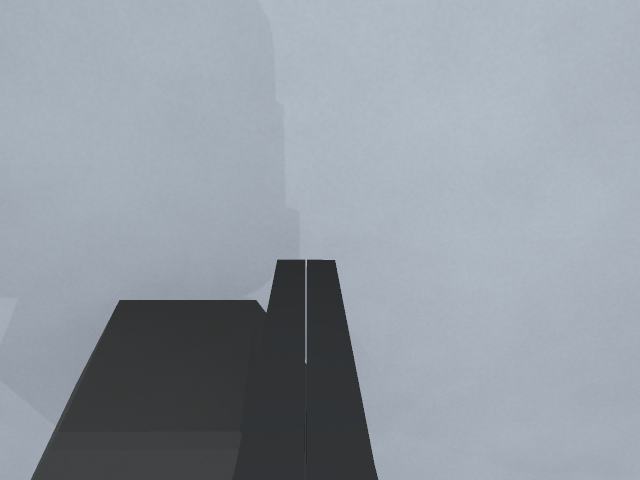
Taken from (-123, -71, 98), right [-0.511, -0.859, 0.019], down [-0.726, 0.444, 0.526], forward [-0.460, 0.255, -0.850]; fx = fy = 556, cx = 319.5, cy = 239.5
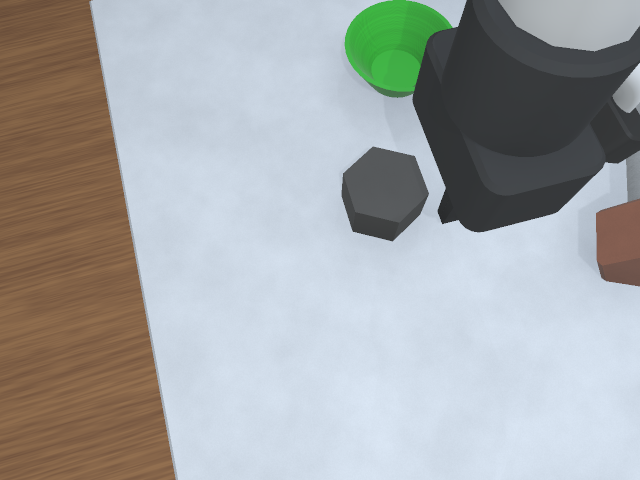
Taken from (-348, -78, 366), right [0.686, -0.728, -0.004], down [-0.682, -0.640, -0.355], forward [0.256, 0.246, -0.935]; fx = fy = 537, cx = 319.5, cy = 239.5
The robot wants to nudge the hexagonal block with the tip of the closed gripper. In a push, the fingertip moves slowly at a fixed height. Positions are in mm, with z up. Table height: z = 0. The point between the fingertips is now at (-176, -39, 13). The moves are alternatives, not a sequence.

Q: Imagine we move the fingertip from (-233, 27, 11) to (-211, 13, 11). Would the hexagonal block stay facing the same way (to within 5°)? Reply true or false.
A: true

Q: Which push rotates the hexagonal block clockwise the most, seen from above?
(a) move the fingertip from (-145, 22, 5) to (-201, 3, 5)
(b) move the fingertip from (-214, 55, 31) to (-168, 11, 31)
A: (b)

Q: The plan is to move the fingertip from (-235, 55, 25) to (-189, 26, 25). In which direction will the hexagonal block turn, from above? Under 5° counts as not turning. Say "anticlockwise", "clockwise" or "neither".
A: clockwise

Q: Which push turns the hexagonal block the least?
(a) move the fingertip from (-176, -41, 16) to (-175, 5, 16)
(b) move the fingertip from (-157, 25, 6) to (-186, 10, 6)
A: (b)

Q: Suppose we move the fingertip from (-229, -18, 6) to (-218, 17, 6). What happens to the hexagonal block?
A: It slides, and turns clockwise by about 35° (seen from above).

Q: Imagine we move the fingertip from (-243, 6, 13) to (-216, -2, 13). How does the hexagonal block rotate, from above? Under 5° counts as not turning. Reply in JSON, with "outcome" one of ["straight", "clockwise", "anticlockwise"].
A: {"outcome": "anticlockwise"}

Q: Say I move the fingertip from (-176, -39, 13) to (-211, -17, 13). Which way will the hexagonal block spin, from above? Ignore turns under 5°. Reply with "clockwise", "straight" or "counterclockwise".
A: clockwise

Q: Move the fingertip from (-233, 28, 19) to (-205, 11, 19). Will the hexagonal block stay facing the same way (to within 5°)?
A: Yes.

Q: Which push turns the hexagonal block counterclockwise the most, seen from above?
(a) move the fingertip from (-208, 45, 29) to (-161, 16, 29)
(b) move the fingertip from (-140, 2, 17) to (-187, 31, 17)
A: (b)

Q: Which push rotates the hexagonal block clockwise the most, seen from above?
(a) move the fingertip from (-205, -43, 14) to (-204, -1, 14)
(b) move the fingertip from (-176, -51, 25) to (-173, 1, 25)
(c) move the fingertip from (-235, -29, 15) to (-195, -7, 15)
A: (a)
